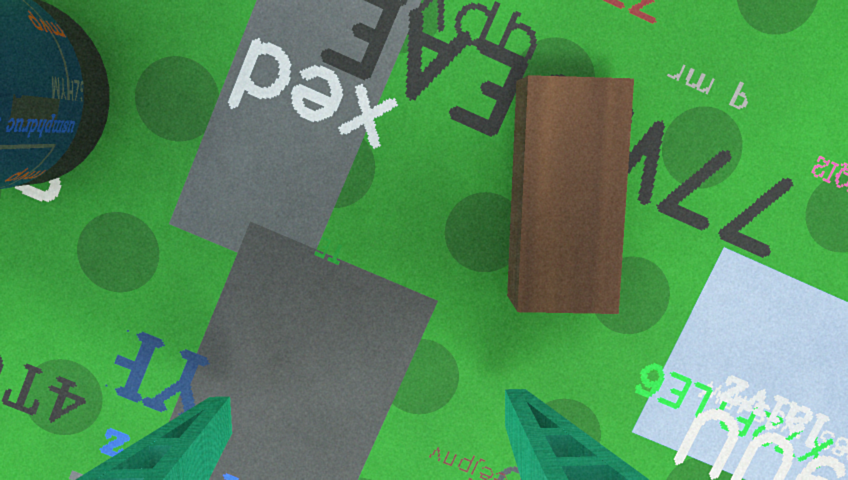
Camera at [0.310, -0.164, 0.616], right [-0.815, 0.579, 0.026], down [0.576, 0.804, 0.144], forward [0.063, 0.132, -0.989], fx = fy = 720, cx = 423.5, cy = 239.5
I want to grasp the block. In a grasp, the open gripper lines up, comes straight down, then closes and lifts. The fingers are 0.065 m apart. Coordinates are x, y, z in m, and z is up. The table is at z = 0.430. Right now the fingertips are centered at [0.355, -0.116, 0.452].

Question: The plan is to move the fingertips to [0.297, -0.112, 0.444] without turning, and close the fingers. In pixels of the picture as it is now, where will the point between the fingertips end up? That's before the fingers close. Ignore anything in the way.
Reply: [573, 278]

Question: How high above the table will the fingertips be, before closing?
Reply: 0.014 m

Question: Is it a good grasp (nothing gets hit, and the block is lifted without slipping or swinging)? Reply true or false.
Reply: true

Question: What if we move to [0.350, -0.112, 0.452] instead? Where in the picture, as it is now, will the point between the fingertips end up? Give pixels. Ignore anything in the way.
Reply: [396, 412]

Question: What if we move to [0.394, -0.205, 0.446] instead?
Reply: [9, 198]

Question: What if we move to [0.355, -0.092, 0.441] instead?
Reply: [426, 467]

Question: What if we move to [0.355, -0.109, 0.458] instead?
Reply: [384, 442]

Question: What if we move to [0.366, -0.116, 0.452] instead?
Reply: [331, 436]

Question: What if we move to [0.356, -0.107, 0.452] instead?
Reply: [389, 441]
